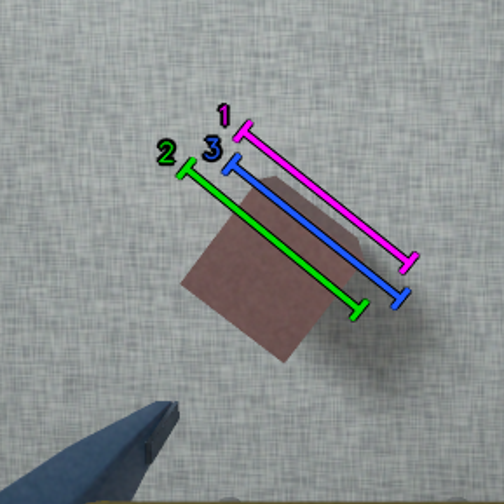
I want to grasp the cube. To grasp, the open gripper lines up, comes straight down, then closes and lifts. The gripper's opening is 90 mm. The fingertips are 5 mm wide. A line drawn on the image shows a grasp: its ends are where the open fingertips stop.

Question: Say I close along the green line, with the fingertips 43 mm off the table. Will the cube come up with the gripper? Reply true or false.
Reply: true
